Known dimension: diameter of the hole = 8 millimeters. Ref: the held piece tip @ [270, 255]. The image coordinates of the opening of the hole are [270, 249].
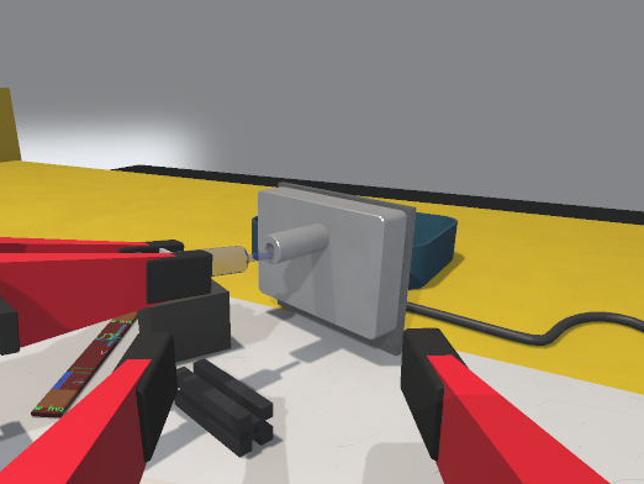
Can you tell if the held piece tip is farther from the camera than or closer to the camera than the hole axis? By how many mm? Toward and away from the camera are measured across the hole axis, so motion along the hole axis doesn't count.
3 mm closer

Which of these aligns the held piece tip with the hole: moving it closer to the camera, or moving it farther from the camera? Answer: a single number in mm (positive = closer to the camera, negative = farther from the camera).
-3

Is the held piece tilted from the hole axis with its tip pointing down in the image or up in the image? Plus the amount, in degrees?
6° down

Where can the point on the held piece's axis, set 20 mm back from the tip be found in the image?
[242, 258]

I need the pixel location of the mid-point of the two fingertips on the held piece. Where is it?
[191, 265]

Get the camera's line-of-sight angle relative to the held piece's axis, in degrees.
49

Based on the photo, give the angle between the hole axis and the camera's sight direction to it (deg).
51

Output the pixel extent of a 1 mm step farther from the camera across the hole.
1.1

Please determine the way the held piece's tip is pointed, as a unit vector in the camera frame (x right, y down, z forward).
[0.76, -0.13, 0.64]

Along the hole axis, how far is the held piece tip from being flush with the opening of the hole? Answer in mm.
3 mm

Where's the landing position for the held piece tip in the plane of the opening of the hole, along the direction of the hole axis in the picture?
[274, 254]
